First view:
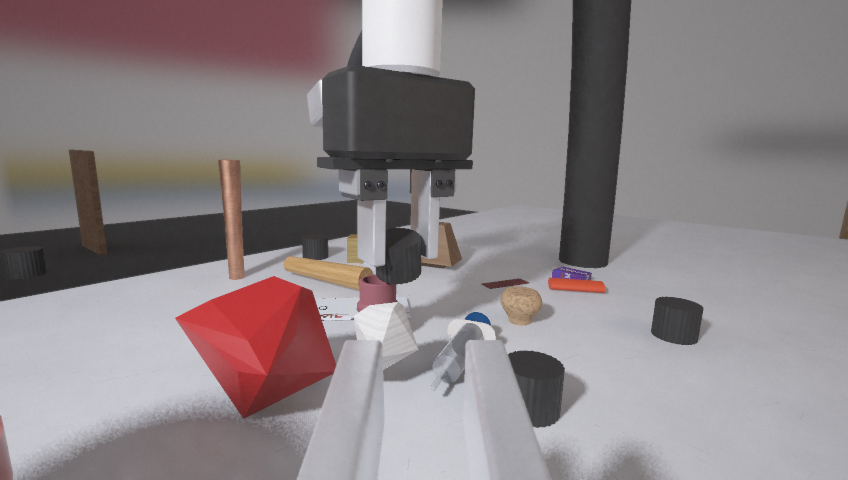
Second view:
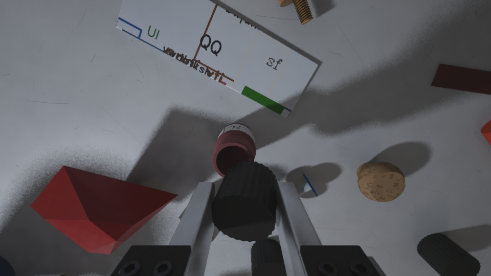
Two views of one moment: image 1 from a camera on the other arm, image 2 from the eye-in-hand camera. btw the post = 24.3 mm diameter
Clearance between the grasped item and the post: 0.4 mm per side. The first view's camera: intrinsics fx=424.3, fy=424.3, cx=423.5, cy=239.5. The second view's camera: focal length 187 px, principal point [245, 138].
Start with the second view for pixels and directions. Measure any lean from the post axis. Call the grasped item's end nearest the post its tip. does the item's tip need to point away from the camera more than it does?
yes

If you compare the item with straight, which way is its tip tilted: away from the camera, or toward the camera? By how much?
Toward the camera, 12.1 degrees

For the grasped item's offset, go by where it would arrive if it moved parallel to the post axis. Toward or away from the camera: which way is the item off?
Away from the camera

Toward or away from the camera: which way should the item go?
Toward the camera

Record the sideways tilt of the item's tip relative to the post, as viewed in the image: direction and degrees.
Right, 10.3°
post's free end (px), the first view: [378, 279]
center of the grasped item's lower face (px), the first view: [398, 271]
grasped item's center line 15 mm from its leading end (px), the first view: [397, 251]
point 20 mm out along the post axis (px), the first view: [378, 250]
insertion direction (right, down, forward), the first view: [-0.03, 0.98, 0.20]
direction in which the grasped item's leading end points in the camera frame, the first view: [0.02, 0.89, 0.46]
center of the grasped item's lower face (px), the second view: [250, 182]
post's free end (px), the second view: [233, 161]
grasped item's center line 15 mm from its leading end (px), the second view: [245, 203]
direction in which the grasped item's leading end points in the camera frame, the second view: [0.19, -0.46, 0.87]
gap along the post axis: 6.4 mm
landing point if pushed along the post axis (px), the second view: [250, 177]
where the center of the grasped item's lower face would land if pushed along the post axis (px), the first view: [398, 281]

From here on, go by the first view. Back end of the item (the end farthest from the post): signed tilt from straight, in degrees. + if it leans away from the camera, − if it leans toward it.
-15.4°
